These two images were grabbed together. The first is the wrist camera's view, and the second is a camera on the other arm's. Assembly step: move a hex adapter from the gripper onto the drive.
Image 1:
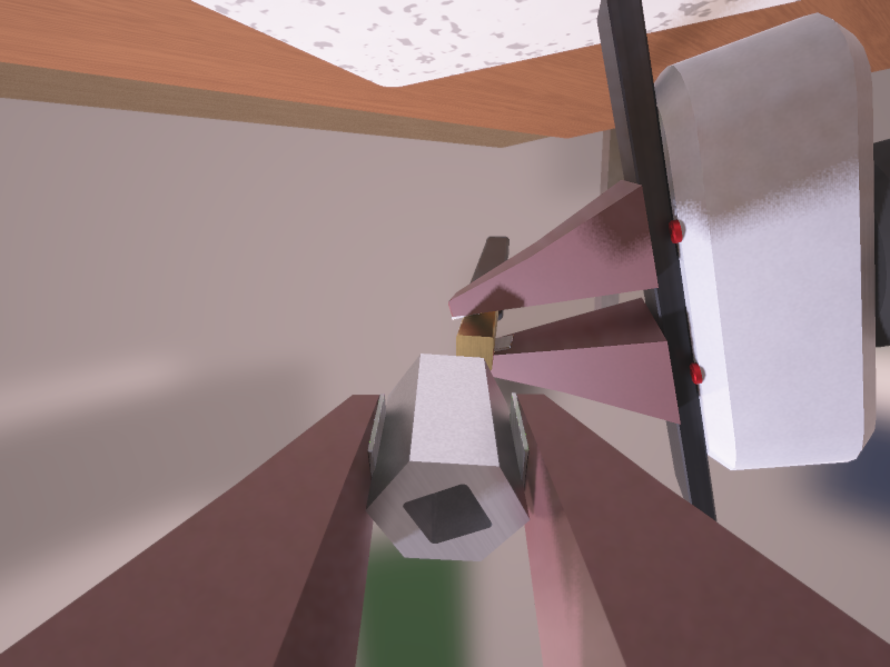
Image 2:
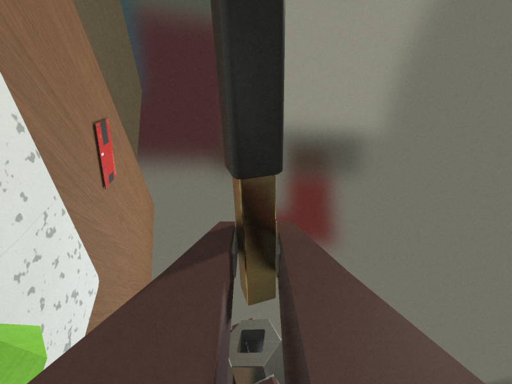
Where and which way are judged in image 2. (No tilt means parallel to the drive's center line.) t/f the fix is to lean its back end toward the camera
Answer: false
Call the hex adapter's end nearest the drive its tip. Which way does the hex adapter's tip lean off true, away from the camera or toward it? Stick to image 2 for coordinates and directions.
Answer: Away
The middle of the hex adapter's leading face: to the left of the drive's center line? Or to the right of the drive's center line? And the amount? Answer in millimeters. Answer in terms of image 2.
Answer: 3.1 mm left
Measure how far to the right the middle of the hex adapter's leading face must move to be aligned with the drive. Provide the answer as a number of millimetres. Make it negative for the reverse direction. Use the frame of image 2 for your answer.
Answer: +3.1
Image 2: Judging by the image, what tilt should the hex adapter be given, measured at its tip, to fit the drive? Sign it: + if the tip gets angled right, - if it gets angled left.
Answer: 9°
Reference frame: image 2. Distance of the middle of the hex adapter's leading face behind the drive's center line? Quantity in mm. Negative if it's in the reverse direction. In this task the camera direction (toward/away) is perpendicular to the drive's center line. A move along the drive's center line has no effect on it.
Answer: +2.0
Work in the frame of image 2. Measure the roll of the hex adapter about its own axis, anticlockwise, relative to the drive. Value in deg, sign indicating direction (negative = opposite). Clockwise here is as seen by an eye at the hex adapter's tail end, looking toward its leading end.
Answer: +25
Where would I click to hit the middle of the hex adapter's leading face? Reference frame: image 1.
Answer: (447, 398)
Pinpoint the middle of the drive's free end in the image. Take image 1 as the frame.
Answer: (474, 353)
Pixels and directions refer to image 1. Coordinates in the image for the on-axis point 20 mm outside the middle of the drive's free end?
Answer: (465, 391)
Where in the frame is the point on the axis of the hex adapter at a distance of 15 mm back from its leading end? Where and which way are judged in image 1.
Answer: (448, 454)
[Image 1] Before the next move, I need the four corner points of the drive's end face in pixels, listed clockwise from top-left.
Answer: (456, 335), (493, 337), (492, 371), (455, 368)
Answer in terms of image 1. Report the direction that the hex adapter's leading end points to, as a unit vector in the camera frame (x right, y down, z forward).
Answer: [0.00, -0.48, 0.88]
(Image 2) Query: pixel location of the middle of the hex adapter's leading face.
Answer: (251, 340)
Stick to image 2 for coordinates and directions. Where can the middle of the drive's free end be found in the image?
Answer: (257, 290)
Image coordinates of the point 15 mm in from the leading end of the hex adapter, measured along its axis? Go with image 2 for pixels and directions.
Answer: (258, 368)
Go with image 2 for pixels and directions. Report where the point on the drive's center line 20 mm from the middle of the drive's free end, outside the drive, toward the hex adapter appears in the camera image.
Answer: (259, 331)
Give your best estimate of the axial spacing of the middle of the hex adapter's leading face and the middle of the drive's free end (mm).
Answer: 27.7
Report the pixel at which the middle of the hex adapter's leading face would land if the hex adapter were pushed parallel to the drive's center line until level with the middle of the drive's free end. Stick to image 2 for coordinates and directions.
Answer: (248, 286)
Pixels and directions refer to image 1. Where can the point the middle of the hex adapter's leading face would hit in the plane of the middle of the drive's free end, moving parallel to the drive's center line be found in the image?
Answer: (463, 343)
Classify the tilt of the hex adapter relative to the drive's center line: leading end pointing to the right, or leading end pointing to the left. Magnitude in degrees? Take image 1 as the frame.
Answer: 10° left
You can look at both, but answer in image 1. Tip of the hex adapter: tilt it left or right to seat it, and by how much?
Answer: Right by 10°
